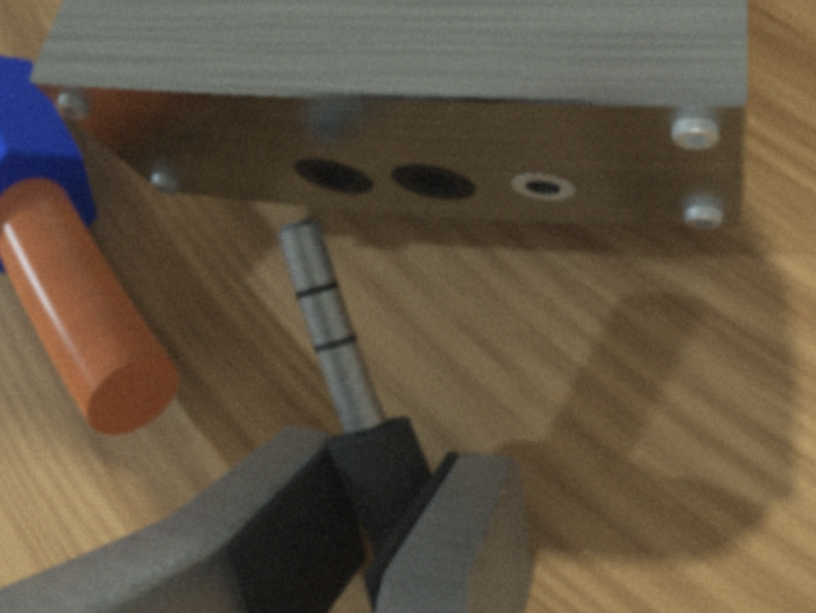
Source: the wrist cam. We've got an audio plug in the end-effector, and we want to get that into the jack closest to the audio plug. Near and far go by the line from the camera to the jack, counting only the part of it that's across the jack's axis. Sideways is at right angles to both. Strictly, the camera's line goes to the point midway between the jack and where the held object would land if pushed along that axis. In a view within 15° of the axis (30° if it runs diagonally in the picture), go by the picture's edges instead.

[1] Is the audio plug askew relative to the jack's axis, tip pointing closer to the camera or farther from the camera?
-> closer

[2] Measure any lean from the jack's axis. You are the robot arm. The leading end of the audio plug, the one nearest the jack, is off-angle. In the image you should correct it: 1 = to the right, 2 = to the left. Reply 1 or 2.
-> 1

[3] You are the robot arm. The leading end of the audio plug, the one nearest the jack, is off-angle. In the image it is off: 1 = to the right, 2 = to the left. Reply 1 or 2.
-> 2
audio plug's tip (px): (296, 222)
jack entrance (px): (333, 176)
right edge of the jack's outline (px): (356, 182)
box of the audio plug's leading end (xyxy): [281, 218, 311, 226]
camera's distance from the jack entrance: 11.9 cm
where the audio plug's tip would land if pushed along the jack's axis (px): (307, 174)
